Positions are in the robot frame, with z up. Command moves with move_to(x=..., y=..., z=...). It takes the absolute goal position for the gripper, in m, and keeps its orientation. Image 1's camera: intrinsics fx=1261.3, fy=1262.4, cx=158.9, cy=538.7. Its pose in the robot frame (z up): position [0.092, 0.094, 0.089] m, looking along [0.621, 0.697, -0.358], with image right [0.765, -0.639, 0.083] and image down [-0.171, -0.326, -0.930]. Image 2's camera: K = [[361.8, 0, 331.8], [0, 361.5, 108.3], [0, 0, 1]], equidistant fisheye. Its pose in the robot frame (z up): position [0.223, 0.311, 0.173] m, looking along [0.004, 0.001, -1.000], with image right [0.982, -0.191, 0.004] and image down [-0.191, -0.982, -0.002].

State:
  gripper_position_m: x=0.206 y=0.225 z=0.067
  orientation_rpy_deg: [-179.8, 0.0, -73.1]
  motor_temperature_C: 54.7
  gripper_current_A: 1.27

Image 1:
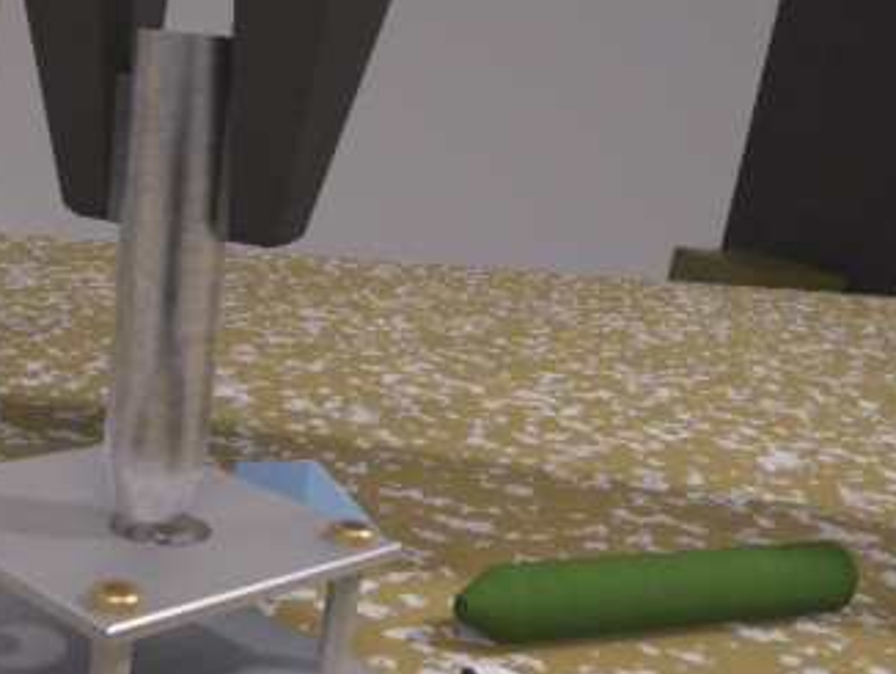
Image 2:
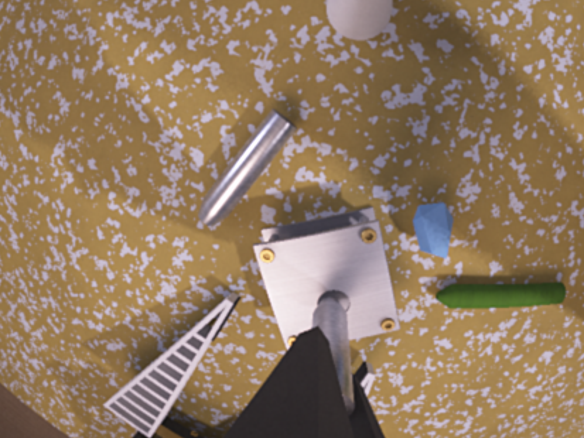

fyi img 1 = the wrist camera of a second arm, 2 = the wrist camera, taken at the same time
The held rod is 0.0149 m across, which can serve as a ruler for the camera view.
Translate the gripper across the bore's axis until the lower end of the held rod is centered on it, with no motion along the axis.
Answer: move_to(x=0.208, y=0.224, z=0.067)
